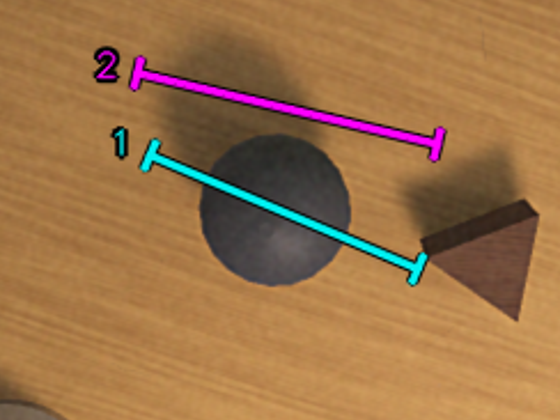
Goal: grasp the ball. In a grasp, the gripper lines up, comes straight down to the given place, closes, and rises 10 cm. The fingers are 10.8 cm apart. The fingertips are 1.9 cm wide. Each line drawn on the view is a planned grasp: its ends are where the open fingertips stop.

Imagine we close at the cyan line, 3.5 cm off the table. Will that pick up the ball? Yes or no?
Yes
